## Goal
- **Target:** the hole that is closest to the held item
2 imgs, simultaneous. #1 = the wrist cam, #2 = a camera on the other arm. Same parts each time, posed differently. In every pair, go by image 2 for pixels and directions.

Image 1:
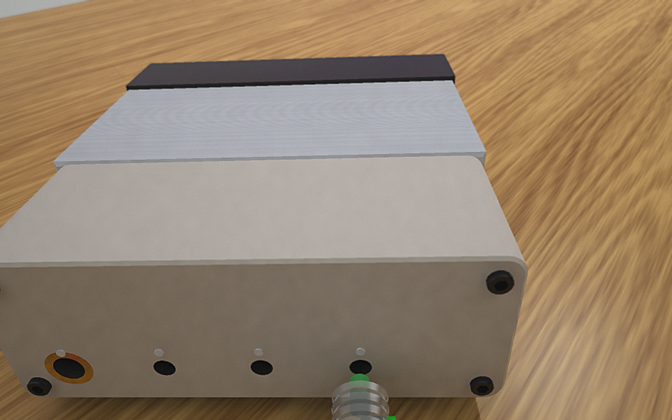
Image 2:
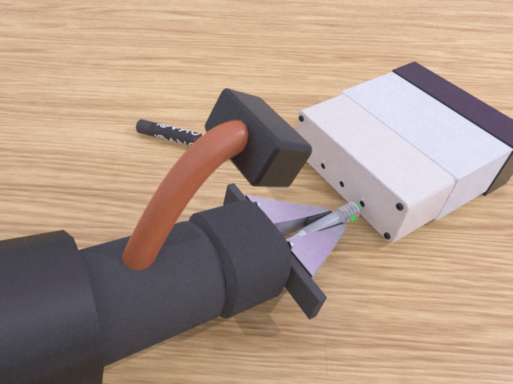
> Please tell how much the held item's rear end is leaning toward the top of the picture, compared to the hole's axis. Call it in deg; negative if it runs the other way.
-0.6
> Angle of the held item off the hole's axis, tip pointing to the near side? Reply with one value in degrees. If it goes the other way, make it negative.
-0.3

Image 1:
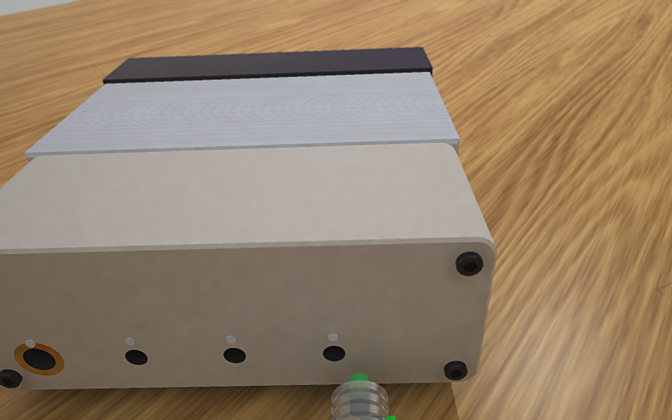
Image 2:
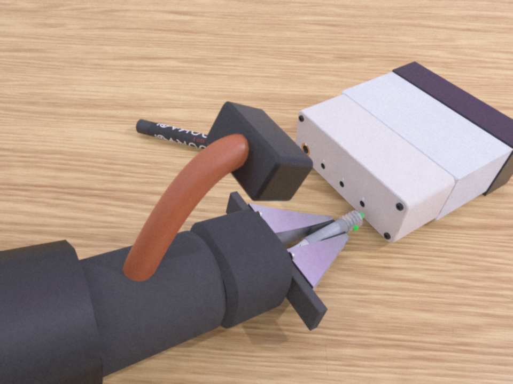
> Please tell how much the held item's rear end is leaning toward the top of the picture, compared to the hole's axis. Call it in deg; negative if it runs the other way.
-0.3
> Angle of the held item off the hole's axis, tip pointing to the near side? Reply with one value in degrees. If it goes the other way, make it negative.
1.2

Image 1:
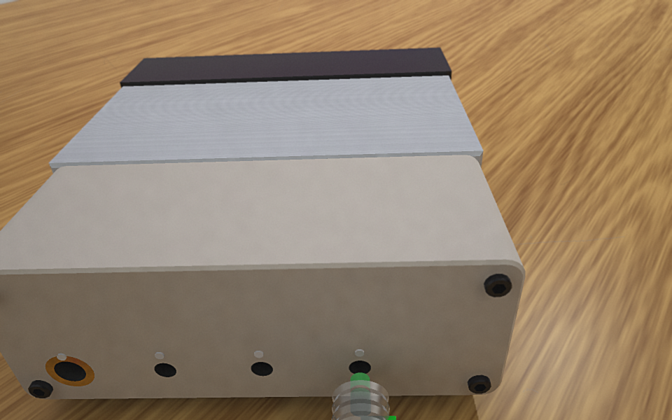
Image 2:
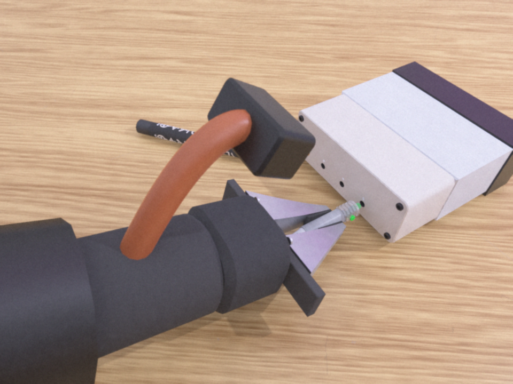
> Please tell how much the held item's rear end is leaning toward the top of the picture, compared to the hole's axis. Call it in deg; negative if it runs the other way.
0.3
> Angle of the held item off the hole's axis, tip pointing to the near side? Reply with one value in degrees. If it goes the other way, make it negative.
-0.2
